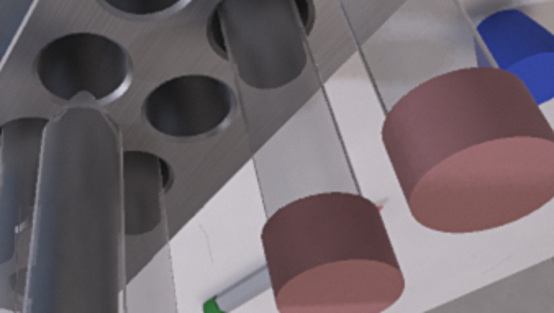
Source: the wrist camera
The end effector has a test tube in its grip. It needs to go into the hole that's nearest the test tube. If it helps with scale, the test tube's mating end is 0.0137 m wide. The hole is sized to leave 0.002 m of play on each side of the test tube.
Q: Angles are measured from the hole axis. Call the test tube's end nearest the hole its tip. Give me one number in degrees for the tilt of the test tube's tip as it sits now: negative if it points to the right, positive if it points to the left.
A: -3°
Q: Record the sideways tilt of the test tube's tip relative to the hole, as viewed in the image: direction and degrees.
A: Right, 3°
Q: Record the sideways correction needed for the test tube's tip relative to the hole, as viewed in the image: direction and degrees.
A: Left, 3°
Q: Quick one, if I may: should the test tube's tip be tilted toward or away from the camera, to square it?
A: Toward
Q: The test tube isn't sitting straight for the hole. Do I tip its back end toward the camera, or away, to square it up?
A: Away
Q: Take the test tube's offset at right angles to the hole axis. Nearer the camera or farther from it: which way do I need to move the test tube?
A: Farther from it.
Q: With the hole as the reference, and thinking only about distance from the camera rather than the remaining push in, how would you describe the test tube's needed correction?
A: Further from the camera
